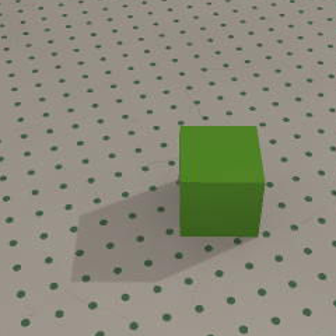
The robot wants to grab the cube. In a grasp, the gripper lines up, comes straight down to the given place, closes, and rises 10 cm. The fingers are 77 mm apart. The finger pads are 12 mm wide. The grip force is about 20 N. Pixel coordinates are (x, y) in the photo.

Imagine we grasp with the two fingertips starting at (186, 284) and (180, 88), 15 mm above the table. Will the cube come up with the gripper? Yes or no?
Yes
